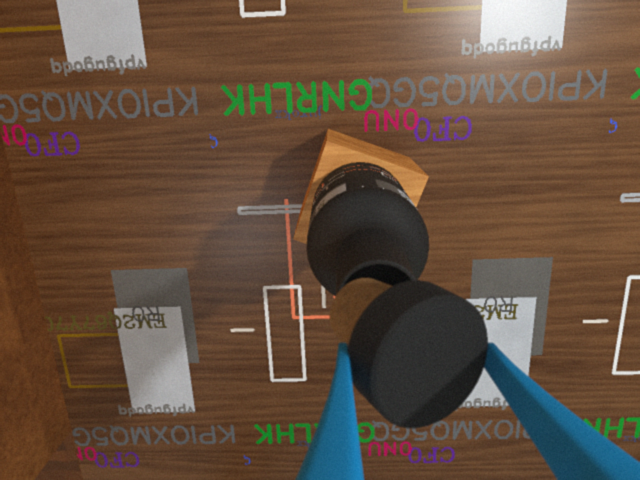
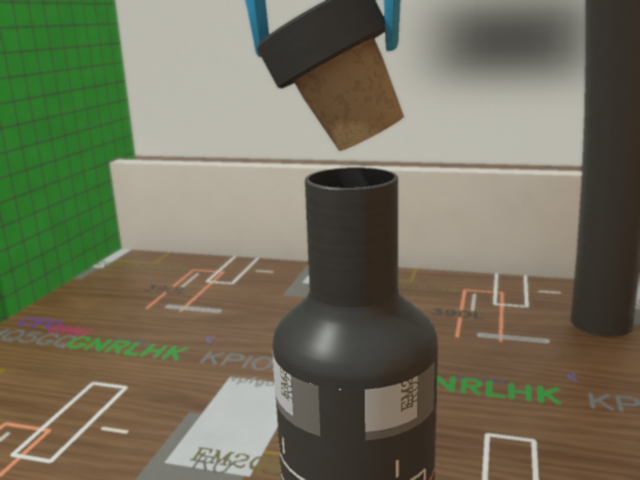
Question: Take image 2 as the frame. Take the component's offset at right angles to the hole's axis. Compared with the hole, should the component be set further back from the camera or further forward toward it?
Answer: Further back
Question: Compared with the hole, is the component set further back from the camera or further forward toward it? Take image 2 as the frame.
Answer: Further forward
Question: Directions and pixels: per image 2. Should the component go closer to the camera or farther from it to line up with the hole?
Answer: Farther
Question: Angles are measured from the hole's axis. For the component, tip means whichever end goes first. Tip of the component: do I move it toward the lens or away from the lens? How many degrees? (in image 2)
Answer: Away from the lens, 5°
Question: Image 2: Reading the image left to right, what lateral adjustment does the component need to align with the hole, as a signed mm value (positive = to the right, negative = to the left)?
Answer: -6.9 mm
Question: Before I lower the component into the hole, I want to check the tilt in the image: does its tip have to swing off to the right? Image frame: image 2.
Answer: No
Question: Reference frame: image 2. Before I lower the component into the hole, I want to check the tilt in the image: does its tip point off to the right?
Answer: Yes
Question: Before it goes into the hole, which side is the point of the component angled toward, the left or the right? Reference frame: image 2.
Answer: It's angled toward the right.
